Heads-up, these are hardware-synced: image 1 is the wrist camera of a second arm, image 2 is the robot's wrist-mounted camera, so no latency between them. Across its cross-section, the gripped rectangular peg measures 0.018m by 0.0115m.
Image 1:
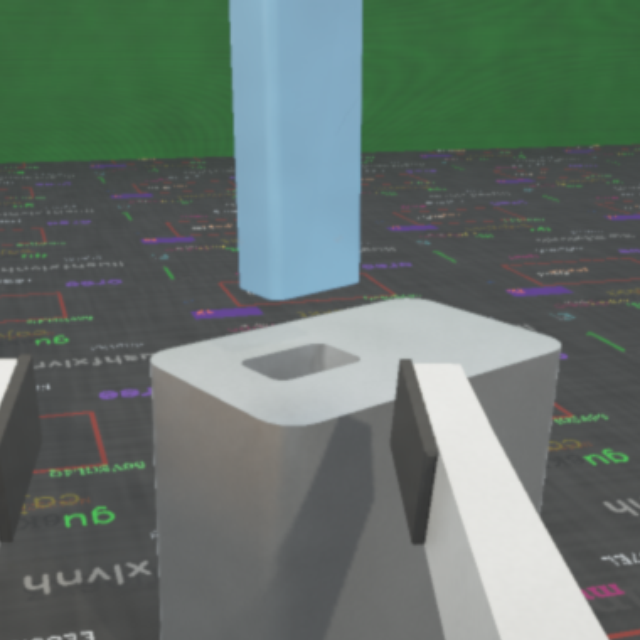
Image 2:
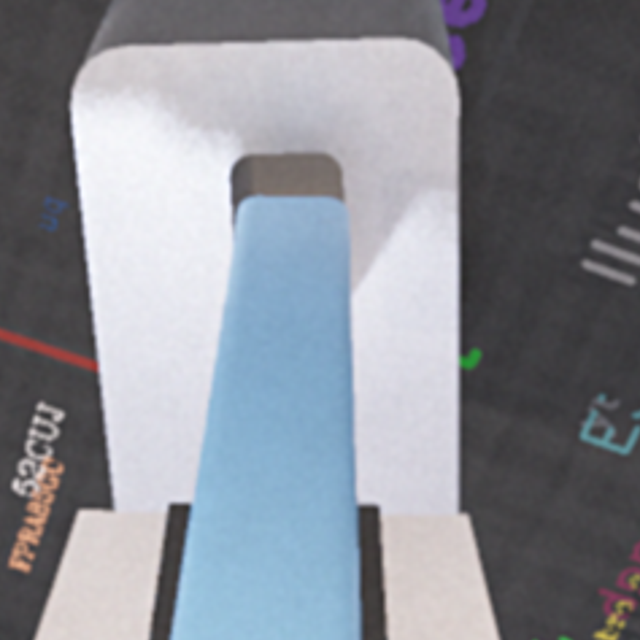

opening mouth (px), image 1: (301, 360)
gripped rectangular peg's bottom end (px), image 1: (299, 283)
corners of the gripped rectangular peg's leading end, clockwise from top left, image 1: (235, 285), (321, 267), (364, 281), (275, 301)
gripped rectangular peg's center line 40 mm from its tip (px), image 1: (296, 24)
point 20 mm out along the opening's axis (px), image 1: (303, 244)
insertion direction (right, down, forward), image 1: [-0.01, 0.93, 0.37]
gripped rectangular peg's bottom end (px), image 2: (293, 282)
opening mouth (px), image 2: (288, 237)
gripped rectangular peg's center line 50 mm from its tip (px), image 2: (280, 493)
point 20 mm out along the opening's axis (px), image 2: (283, 307)
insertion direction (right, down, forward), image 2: [-0.01, -0.52, 0.86]
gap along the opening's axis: 13.3 mm
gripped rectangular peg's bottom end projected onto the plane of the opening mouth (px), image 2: (295, 237)
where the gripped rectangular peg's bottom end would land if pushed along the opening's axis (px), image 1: (298, 359)

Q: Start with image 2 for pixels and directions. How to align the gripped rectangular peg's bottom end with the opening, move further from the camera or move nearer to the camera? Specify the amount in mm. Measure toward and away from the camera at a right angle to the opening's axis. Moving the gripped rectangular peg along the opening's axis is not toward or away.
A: further, 0.1 mm

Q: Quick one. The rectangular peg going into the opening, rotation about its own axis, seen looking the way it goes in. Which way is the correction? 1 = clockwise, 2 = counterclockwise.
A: 2

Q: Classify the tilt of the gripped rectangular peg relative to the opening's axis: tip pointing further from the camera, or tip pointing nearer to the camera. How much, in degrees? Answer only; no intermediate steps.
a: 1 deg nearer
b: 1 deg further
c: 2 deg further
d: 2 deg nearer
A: c

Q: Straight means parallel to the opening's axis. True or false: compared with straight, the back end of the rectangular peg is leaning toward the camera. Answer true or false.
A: true
